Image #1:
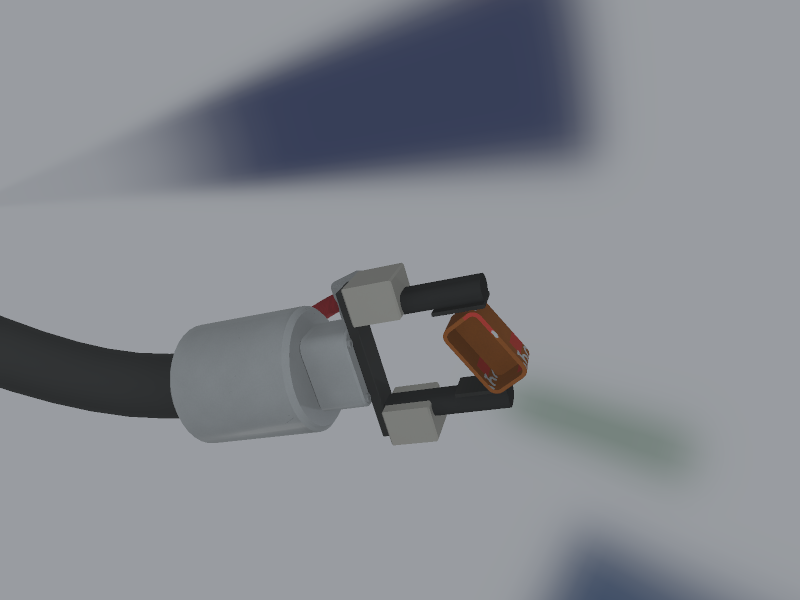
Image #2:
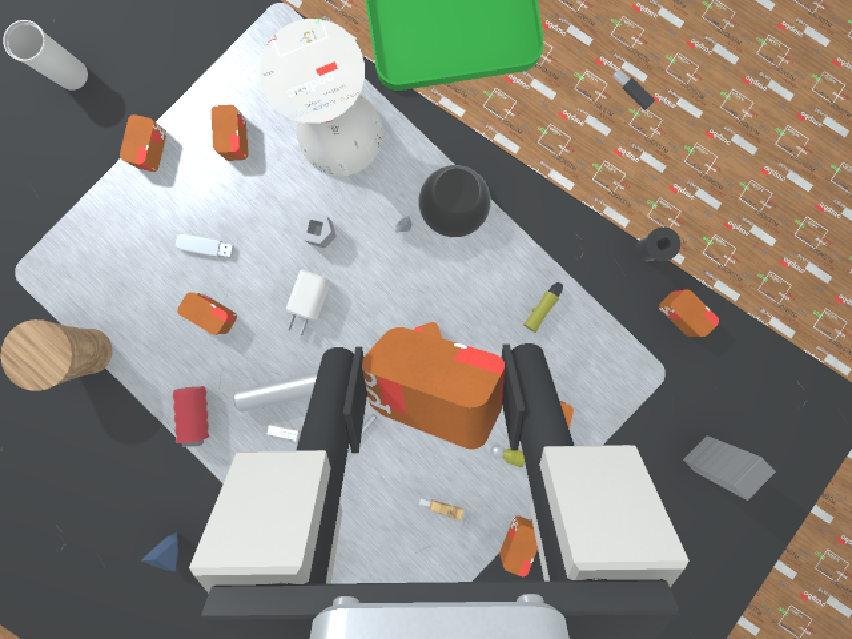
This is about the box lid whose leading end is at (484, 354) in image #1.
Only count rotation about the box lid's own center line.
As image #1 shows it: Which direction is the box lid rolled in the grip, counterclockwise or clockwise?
counterclockwise
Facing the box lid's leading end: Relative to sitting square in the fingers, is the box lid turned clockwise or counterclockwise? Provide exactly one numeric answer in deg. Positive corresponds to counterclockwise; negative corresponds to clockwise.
28
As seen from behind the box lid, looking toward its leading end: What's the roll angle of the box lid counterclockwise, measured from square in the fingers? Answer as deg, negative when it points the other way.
-28
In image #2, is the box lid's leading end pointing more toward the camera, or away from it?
away
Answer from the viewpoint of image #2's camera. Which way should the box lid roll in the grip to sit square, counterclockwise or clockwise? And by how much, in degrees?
counterclockwise, 28°
